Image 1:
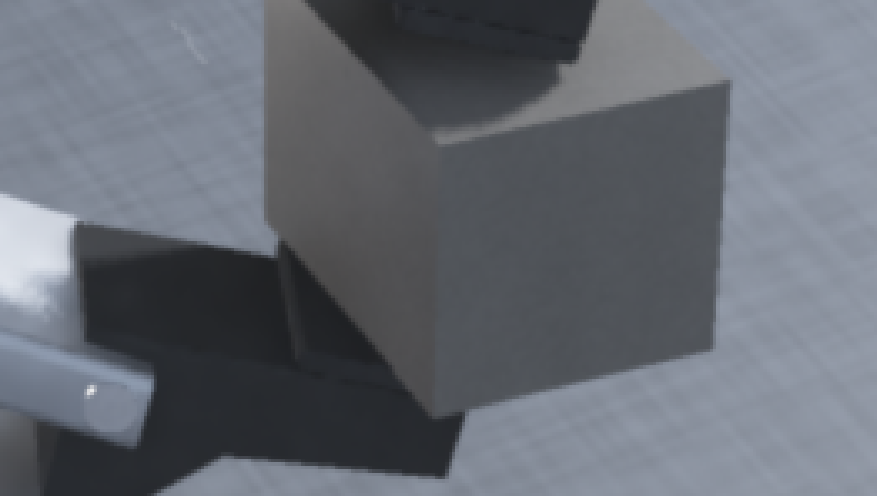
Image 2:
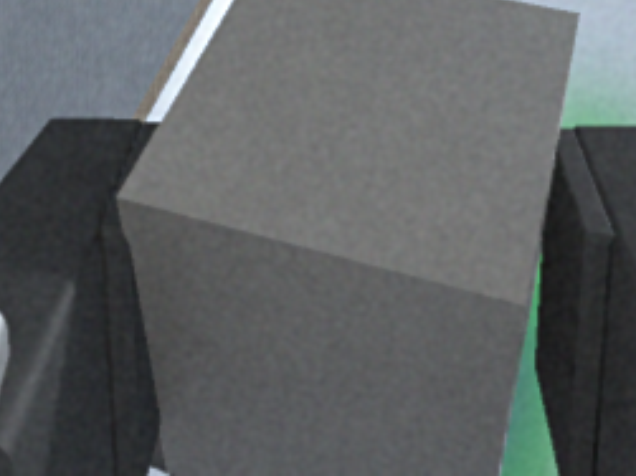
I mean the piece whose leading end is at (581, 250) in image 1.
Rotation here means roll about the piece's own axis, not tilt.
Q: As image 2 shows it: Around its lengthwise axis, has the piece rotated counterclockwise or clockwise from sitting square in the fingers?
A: Clockwise

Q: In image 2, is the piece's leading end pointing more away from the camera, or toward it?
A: Away

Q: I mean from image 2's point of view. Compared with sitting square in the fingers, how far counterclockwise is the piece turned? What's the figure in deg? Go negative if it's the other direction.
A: -16
